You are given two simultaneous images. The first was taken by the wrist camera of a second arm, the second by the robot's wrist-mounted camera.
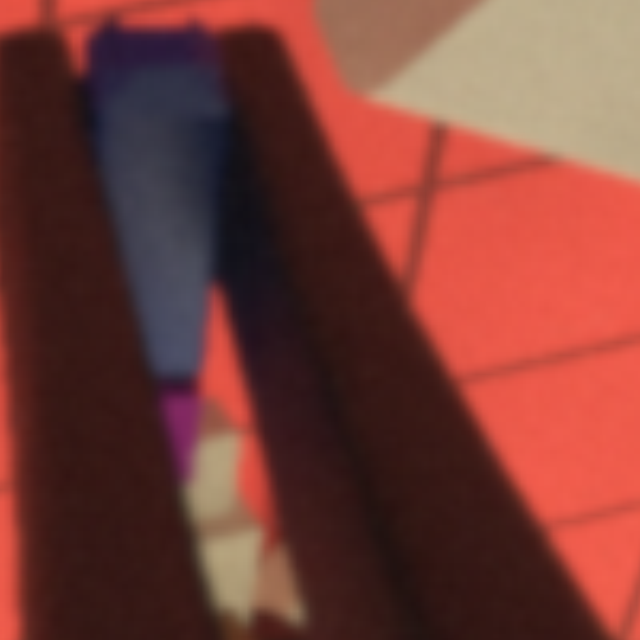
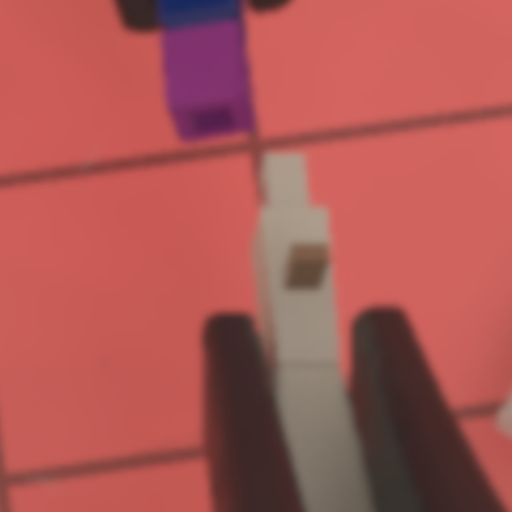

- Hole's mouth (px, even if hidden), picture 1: [126, 446]
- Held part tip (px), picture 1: [202, 420]
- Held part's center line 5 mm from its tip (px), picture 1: [196, 477]
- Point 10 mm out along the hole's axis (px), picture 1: [117, 558]
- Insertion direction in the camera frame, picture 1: [-0.02, -0.79, -0.62]
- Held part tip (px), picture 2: [281, 162]
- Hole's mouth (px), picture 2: [212, 120]
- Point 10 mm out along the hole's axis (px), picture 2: [221, 215]
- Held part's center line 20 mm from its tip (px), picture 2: [301, 354]
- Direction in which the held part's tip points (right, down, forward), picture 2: [-0.05, -0.88, 0.48]
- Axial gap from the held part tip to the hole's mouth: 2.8 mm
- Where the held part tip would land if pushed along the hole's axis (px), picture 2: [278, 136]
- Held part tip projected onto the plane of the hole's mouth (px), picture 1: [205, 387]

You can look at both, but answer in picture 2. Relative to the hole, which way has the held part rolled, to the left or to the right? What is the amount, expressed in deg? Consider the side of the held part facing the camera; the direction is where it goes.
Can't tell exactly from this view: somewhere between 4 degrees right and 37 degrees right. I'd look again from closer, or from another side.

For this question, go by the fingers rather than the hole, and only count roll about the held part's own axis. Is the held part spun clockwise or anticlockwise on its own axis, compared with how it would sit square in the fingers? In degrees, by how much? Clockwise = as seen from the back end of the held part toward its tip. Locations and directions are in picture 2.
Can't tell exactly from this view: somewhere between 33 degrees clockwise and 0 degrees. I'd look again from closer, or from another side.

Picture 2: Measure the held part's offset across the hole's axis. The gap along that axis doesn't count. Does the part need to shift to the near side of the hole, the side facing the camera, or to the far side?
near

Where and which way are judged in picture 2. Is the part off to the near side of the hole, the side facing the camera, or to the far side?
far

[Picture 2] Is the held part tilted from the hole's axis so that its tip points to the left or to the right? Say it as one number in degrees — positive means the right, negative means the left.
0

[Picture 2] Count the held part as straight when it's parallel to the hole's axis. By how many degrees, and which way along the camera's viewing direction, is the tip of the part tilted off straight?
2° away from the camera
